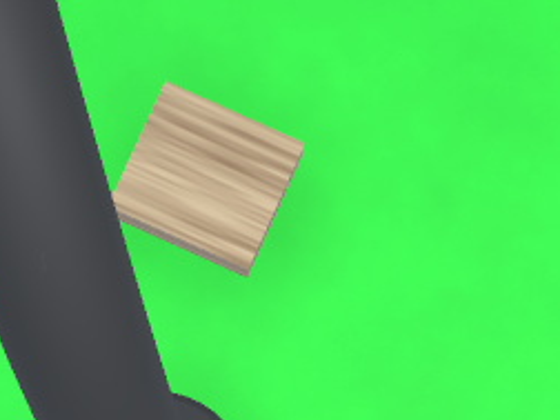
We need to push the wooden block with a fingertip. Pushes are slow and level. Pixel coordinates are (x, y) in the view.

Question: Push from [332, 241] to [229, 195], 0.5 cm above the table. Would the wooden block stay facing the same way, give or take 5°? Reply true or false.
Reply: true
